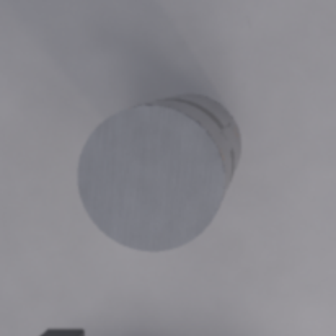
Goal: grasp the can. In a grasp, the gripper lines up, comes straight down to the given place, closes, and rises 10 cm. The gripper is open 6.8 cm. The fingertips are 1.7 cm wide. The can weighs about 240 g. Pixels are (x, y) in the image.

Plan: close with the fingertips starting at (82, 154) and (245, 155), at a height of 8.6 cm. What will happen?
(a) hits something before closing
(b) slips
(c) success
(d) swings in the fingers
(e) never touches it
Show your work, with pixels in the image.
Way in: clear.
The fingers overlap it by 4.8 cm from their tips.
Width at the pads: 5.2 cm
Once gripped, the pads press on it head-on.
Weight: about 240 g
Center of mass: (174, 159), 0.4 cm horizontally from the middle of where it's gripped
The pads can hold that.
Answer: c
